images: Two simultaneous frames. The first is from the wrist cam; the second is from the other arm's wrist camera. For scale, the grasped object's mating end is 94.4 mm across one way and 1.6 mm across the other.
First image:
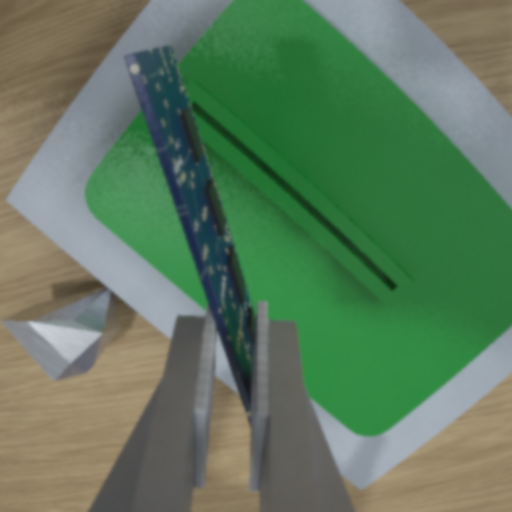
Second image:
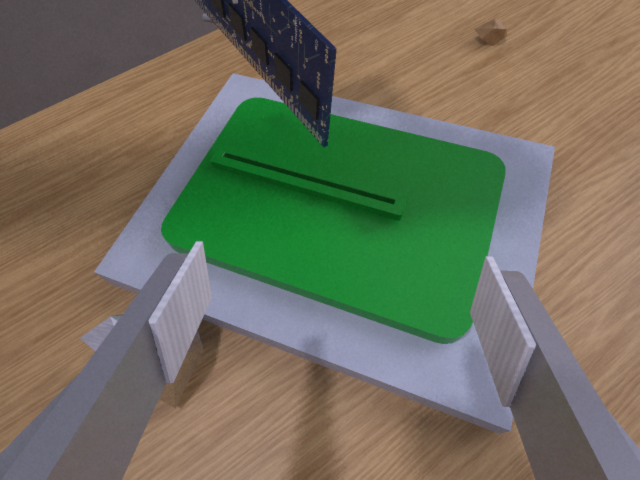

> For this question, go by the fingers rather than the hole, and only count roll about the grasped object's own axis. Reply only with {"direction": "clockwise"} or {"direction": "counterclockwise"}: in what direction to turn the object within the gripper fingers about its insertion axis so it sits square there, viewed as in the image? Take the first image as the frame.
{"direction": "clockwise"}

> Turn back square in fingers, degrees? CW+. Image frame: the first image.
+18°

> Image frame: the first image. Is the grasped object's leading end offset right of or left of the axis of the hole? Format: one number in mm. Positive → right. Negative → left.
-13.7

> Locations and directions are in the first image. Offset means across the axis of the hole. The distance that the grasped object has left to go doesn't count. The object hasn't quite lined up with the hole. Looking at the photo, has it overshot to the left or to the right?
It has overshot to the left.

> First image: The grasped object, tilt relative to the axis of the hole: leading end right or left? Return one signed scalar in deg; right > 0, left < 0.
-5

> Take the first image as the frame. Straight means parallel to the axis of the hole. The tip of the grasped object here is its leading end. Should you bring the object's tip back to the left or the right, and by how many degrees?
The right, 5°

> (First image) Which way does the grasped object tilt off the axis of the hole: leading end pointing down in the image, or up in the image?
Up

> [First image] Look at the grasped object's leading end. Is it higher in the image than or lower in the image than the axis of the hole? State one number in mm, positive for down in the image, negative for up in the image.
-2.3

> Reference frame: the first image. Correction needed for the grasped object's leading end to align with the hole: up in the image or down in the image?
Down

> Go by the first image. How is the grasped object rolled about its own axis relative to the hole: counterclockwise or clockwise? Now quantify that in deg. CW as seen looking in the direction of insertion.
Clockwise, 33 degrees
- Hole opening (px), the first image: (298, 198)
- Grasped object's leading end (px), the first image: (235, 259)
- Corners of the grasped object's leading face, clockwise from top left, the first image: (167, 58), (175, 55), (286, 415), (279, 416)
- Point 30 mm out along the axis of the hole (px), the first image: (298, 221)
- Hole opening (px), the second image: (304, 176)
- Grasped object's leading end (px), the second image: (249, 61)
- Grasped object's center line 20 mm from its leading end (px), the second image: (243, 8)
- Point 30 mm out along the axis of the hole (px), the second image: (299, 136)
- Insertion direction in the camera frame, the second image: [0.06, 0.48, 0.87]
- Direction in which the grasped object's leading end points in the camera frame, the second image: [-0.04, 0.45, 0.89]
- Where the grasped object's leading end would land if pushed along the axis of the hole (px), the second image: (278, 181)
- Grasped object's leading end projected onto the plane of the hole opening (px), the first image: (257, 189)

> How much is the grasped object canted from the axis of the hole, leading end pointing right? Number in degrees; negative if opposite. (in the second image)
-5

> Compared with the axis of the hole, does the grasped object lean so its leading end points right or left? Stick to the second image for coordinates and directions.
Left
